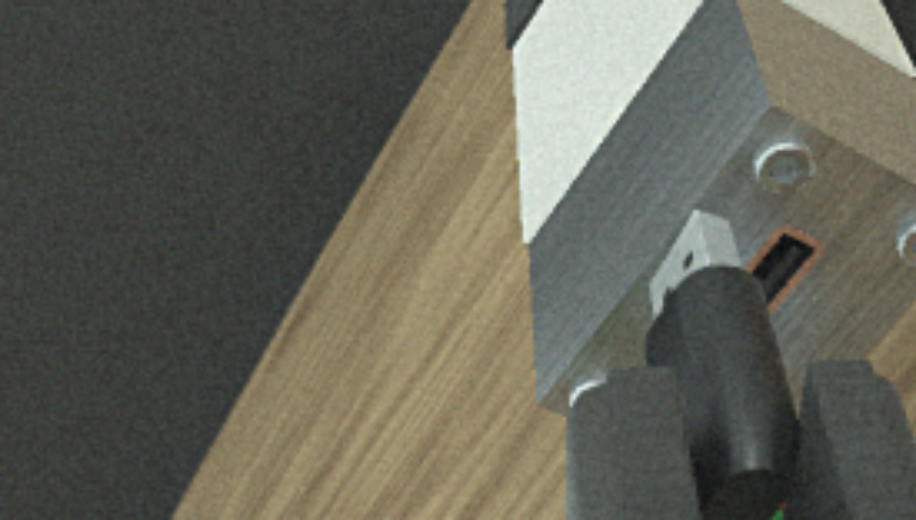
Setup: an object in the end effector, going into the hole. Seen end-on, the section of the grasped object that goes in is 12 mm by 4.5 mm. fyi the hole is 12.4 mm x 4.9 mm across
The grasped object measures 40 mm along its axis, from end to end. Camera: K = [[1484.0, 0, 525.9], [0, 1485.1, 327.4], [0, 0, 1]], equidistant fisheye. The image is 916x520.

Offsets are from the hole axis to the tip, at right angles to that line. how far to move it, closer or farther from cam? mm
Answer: farther, 9 mm

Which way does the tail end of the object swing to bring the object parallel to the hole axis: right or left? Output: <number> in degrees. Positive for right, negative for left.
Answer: -1

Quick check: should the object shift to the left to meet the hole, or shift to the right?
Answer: It should shift to the right.

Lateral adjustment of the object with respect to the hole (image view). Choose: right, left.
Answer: Right

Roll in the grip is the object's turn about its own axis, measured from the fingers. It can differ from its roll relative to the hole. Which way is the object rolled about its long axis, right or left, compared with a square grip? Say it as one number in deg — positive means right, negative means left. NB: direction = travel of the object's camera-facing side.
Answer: 24

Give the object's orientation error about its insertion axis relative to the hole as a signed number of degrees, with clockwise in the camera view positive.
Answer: -7°

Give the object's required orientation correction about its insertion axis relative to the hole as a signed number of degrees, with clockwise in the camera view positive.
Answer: 7°
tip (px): (688, 253)
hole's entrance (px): (770, 276)
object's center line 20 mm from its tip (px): (713, 368)
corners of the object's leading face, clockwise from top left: (695, 208), (730, 220), (682, 297), (648, 286)
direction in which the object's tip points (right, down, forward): [-0.05, -0.64, 0.77]
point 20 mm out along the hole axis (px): (798, 386)
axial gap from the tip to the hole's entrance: 4 mm
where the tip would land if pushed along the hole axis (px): (684, 232)
